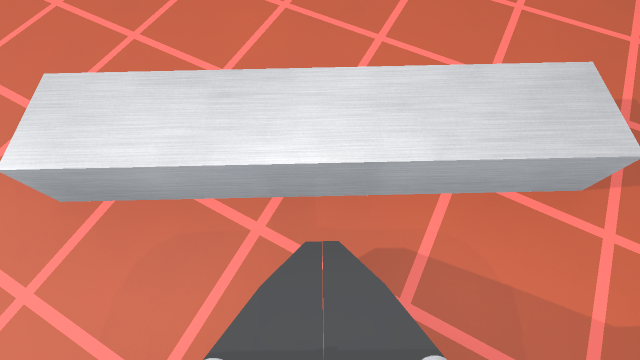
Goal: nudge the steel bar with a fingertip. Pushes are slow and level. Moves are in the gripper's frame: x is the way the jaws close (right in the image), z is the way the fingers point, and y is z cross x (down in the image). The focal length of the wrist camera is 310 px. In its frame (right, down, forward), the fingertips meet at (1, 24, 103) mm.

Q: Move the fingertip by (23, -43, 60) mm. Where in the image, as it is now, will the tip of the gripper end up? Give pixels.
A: (372, 81)

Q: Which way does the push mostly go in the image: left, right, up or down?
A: up

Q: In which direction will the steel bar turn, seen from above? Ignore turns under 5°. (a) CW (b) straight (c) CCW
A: c

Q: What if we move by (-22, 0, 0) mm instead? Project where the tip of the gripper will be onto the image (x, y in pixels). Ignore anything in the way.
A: (256, 252)
